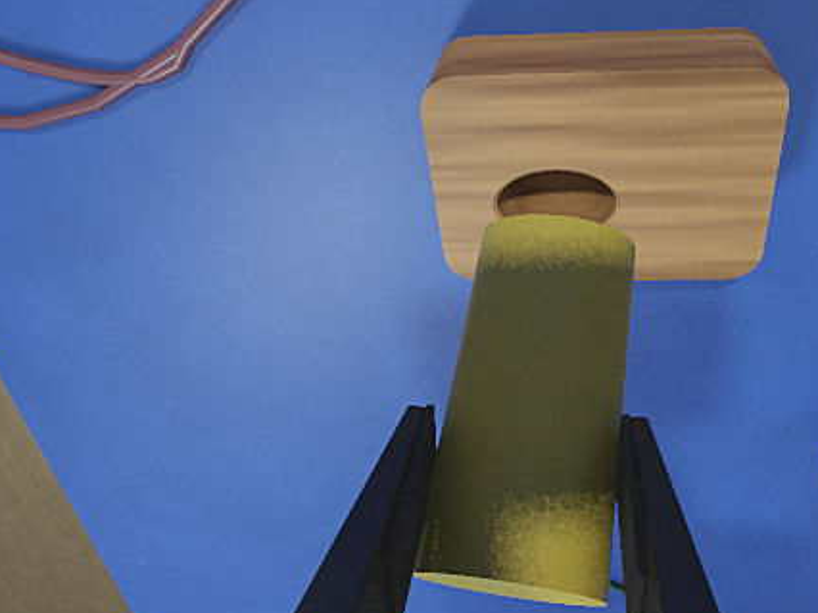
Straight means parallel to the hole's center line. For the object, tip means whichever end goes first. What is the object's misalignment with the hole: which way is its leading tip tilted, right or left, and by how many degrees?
Right, 5 degrees

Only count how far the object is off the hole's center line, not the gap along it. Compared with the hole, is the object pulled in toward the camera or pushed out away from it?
Pulled in

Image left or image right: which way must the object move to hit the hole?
Image left

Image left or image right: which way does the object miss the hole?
Image right

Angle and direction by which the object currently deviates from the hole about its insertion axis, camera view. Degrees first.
4° clockwise

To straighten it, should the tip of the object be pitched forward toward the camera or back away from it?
The tip should be pitched back away from the camera.

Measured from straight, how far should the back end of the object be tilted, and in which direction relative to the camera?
21°, toward the camera
